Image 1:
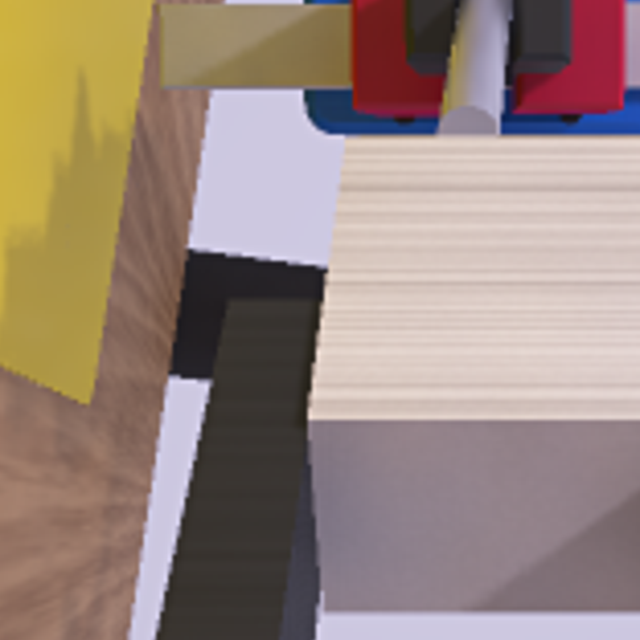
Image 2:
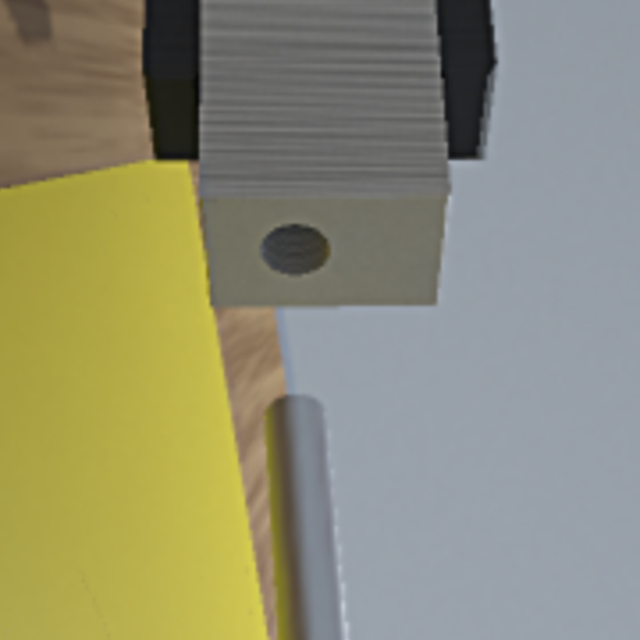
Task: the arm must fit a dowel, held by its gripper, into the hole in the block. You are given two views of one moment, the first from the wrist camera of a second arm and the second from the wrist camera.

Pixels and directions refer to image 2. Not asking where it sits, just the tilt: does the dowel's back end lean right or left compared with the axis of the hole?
Right
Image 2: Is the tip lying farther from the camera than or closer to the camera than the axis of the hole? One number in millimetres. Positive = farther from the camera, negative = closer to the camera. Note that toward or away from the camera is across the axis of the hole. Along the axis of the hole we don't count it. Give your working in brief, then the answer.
Tip at [295, 416], hole at [295, 250]
Gap along the axis ≈ 30.1 mm
Pushed straight in, it lands at [290, 214]
Its miss has a component of 36.0 px closer to the camera
Scale that way ≈ 5.86 px/mm
Offset = 36.0 / 5.86 = 6.1 mm
Answer: -6.1
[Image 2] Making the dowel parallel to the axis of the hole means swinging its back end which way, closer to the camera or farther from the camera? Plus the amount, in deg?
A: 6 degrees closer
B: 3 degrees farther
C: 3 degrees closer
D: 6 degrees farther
D
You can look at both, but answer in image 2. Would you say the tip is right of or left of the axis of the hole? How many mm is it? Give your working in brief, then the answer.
Tip at [295, 416], hole at [295, 250]
Gap along the axis ≈ 30.1 mm
Pushed straight in, it lands at [290, 214]
Its miss has a component of 3.4 px left
Scale that way ≈ 8.07 px/mm
Offset = 3.4 / 8.07 = 0.4 mm
Answer: 0.4 mm left
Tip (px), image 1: [468, 134]
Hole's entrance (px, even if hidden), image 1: [469, 231]
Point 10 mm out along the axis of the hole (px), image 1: [470, 179]
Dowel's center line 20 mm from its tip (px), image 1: [476, 71]
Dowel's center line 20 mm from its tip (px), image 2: [306, 556]
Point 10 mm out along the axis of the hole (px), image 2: [296, 312]
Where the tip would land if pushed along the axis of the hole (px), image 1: [466, 283]
